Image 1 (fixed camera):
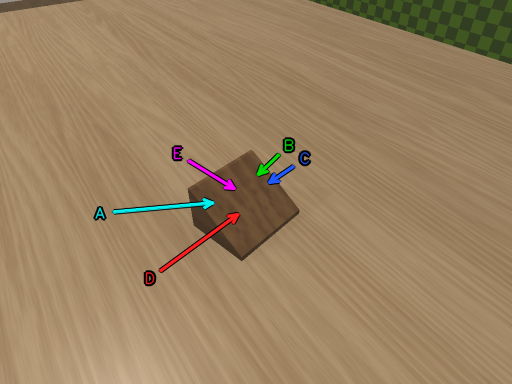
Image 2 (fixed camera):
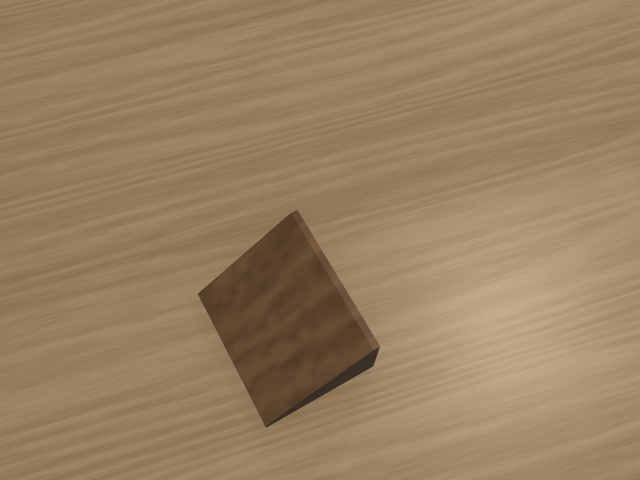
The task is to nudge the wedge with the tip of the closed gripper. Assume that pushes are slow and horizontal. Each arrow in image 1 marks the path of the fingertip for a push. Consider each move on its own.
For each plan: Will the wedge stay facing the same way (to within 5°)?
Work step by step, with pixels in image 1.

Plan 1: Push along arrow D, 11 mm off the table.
Center of mass: [240, 202]
Path: [160, 270] to [237, 214]
Looking along the push, its line passes 7 mm right of the center of mass.
Pushing on the right turns it counterclockwise.
Answer: No

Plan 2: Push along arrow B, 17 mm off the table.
Center of mass: [240, 202]
Path: [278, 155] to [258, 174]
The line of the push goes through the center of mass.
That leaves almost no lever to turn it.
Answer: Yes

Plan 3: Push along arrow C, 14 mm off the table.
Center of mass: [240, 202]
Path: [293, 166] to [269, 182]
Looking along the push, its line passes 3 mm left of the center of mass.
That leaves almost no lever to turn it.
Answer: Yes
